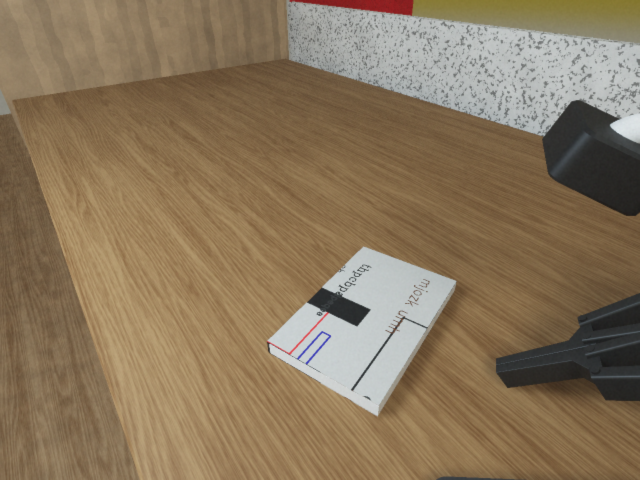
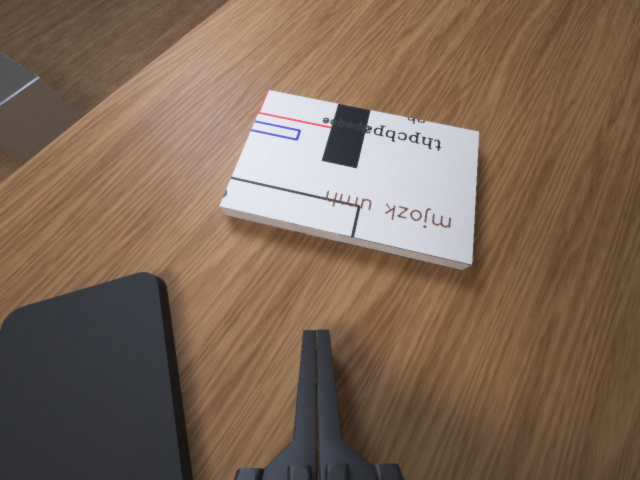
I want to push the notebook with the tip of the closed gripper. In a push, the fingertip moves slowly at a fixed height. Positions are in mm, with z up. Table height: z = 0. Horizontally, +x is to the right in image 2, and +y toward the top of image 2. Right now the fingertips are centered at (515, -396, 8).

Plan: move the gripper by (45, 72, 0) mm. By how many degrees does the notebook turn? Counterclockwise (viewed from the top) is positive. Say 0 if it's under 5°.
18

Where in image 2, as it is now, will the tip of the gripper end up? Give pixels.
(394, 207)

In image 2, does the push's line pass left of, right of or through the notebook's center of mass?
Right of it
